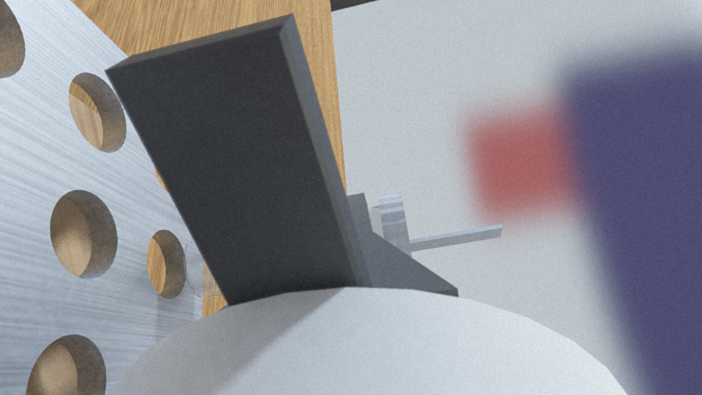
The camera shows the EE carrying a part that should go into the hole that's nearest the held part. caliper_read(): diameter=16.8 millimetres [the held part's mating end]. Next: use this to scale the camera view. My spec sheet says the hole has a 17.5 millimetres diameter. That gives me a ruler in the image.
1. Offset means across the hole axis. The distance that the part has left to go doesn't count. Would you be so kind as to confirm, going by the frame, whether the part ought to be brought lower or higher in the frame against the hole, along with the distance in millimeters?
Higher, 1.9 mm
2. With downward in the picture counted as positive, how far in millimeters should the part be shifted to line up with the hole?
-1.9 mm
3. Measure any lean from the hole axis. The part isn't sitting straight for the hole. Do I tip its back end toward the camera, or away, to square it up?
Toward
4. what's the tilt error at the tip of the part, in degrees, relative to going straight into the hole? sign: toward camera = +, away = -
+3°
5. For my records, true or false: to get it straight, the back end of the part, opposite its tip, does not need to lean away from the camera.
True
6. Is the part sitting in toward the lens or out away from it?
out
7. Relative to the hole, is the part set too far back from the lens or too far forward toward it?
Too far back from the lens, 4.8 mm.
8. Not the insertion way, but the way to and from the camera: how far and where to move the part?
4.8 mm closer to the camera
